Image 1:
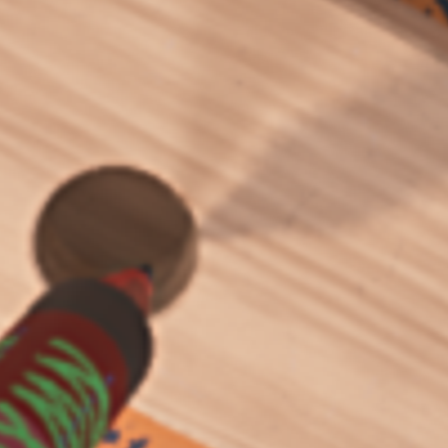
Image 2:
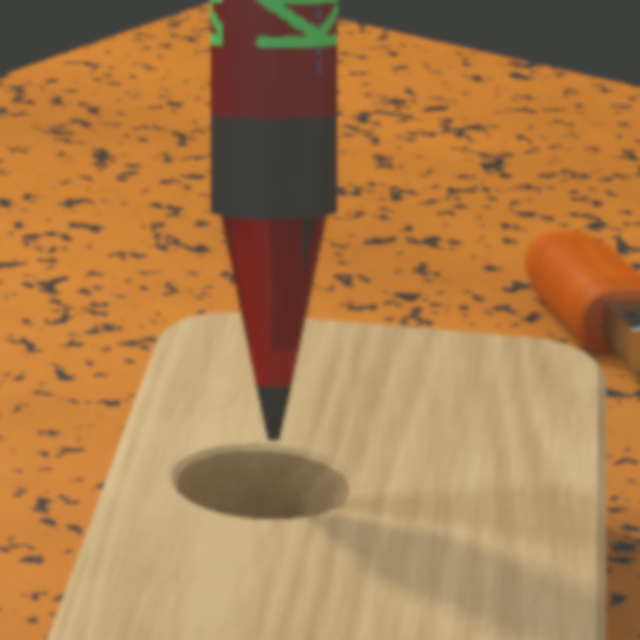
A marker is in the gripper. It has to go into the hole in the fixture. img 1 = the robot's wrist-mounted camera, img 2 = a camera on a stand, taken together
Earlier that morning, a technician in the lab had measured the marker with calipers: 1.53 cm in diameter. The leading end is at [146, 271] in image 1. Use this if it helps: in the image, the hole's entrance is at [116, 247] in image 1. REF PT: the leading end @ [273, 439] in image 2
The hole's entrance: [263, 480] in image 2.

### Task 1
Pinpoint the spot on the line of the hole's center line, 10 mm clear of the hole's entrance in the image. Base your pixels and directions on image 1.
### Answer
[114, 273]
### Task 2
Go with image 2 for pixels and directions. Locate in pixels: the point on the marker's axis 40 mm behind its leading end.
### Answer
[274, 111]
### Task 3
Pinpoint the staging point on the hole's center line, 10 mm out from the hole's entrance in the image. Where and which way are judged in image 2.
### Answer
[267, 405]
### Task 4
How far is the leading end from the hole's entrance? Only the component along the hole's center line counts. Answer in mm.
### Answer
7 mm
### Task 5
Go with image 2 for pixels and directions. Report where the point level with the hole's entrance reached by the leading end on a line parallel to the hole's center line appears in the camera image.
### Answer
[270, 494]
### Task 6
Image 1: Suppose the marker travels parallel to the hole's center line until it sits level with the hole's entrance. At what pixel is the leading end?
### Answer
[147, 252]
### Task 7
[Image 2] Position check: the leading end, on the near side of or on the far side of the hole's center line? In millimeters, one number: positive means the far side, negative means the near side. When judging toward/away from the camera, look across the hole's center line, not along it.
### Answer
-4
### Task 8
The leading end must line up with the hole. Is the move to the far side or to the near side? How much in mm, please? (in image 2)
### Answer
Far side, 4 mm
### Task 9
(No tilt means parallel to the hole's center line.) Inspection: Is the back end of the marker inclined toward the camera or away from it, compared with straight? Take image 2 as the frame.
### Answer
The back end is inclined 13° away from the camera.
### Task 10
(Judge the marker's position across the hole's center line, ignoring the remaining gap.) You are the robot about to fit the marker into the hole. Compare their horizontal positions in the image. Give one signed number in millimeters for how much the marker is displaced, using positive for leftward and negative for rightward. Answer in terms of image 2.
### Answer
-1 mm
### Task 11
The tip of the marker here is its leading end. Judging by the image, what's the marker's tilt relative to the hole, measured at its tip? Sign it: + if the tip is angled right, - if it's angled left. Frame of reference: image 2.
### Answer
3°
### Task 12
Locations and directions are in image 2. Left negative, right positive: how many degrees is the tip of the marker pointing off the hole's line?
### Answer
3°
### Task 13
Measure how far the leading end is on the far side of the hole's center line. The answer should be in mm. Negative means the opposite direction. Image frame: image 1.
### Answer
0
